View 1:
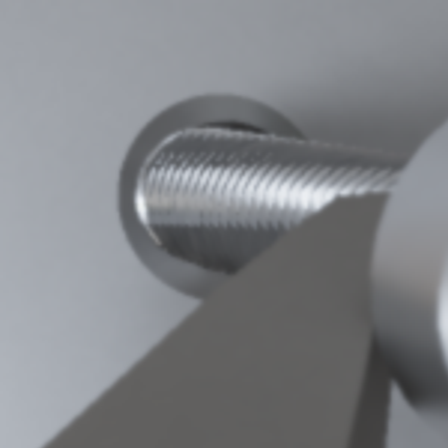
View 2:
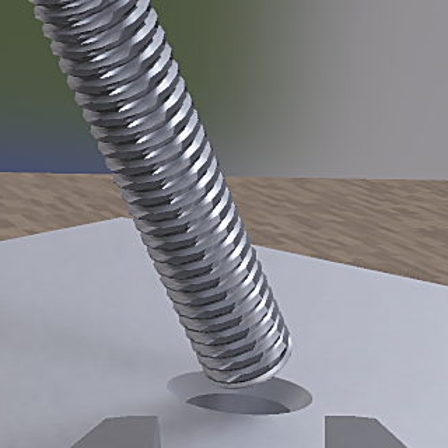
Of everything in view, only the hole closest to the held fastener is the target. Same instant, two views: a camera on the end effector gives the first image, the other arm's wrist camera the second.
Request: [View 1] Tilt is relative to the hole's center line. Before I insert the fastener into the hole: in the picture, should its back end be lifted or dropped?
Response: Lifted
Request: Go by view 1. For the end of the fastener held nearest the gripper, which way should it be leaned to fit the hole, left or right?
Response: left
